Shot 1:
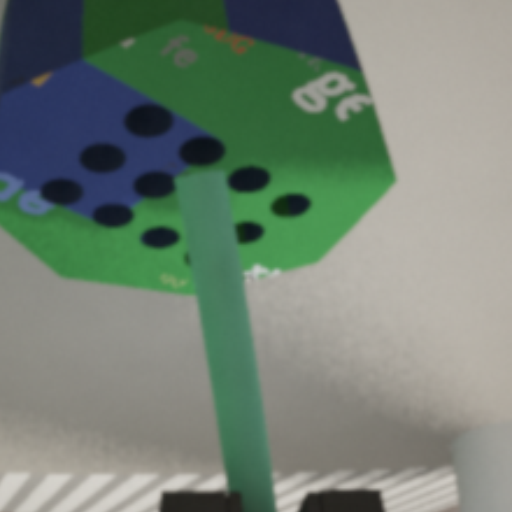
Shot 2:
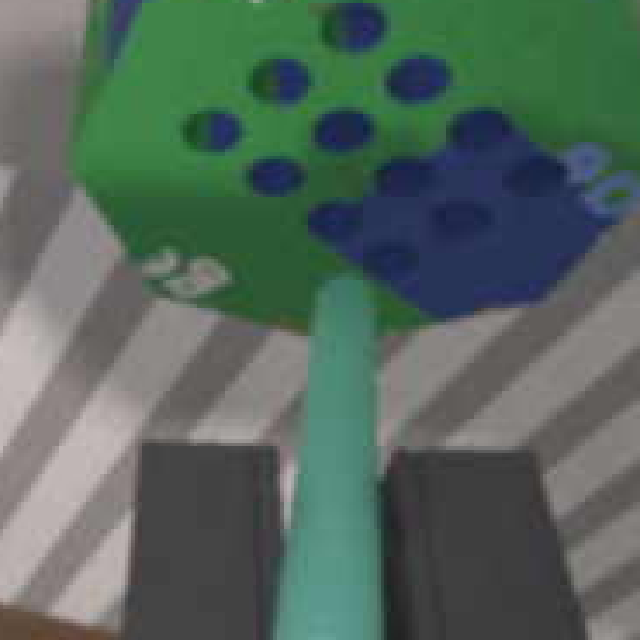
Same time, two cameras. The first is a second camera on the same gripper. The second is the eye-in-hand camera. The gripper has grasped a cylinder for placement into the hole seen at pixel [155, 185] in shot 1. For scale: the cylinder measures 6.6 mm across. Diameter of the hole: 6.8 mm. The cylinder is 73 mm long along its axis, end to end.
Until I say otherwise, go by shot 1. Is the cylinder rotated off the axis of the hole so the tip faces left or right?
Left
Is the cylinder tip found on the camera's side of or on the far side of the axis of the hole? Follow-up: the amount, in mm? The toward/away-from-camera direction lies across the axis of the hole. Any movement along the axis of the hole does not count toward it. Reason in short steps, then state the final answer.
Shot 1: tip at (199,175), hole at (155,185)
Shot 2: tip at (345,302), hole at (403,177)
Let g be the gap along the axis, d the offset away from shot 1's camera, and s the offset to the right in shot 1
s ≈ 6.3 mm
In shot 1 it looks -1.0 mm out along the axis: 0.79 g + 0.62 d - 0.02 s = -1.0
In shot 2 it looks 13.5 mm out along the axis: 0.71 g - 0.69 d - 0.14 s = 13.5
Solving: g = 8.4 mm, d = -12.2 mm
So: Camera's side, 12.2 mm
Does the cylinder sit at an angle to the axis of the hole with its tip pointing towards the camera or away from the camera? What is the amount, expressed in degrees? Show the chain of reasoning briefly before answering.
If it were straight, the cylinder would be seen about 51° from end-on
It's seen about 84° from end-on
Its rear end leans 84 - 51 = 33° away from the camera, so its tip points towards the camera
So: Towards, 33 degrees
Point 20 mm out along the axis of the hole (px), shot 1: (161,300)
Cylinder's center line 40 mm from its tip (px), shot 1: (248,471)
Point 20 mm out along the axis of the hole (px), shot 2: (424,315)
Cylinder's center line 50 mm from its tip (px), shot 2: (334,506)
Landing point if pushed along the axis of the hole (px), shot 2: (340,248)
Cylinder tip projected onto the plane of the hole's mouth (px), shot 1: (194,128)
